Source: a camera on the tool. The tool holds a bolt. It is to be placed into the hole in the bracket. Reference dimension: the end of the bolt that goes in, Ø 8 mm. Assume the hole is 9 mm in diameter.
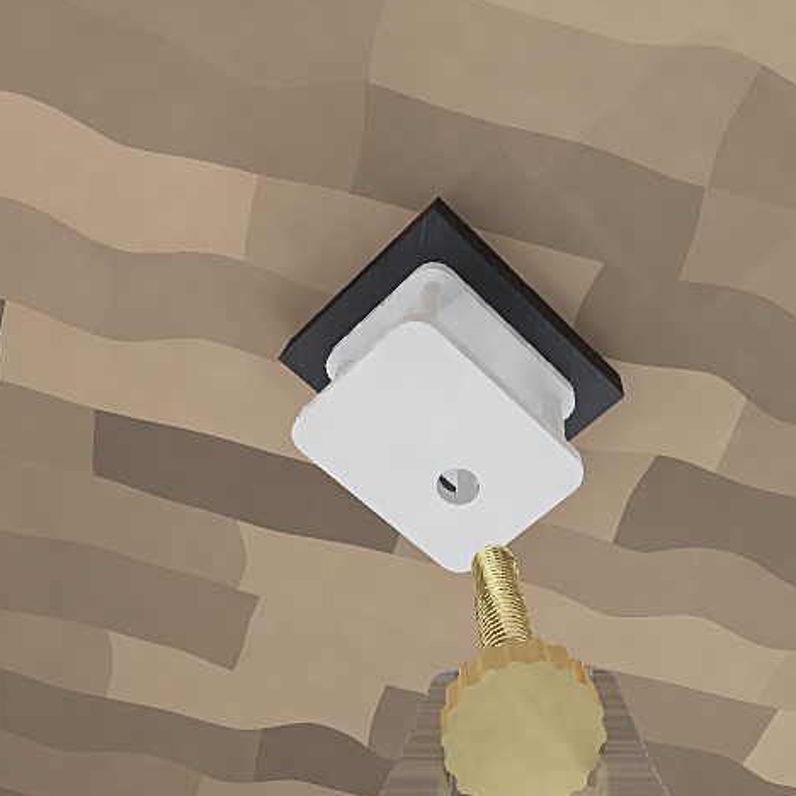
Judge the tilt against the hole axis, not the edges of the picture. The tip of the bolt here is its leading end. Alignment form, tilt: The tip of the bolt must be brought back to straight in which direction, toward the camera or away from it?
The tip must be brought back 17° toward the camera.
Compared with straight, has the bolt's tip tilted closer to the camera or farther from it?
Farther from the camera.
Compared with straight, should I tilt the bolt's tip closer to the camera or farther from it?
Closer to the camera.
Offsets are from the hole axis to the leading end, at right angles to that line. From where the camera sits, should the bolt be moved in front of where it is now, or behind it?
behind
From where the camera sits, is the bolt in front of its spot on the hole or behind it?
in front
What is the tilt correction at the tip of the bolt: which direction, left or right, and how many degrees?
Right, 5°
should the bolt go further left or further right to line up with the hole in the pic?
further left
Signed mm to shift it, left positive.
8.0 mm
